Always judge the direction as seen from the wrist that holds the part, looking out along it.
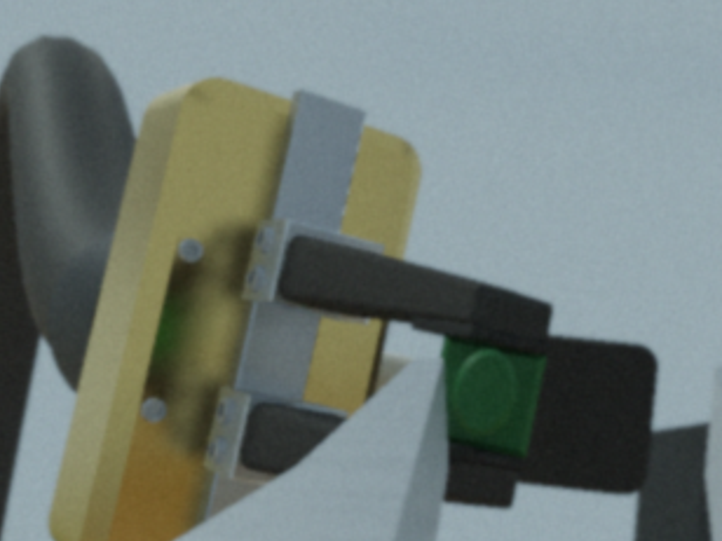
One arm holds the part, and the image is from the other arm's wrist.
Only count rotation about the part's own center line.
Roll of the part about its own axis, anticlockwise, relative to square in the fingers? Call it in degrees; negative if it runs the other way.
0
